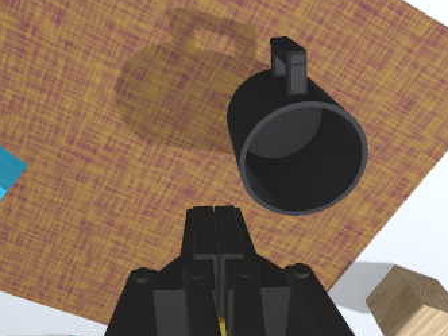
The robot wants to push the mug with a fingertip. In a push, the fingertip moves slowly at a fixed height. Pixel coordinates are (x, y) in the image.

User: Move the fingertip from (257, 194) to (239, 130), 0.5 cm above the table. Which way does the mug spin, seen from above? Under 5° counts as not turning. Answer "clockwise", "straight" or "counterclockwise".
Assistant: clockwise
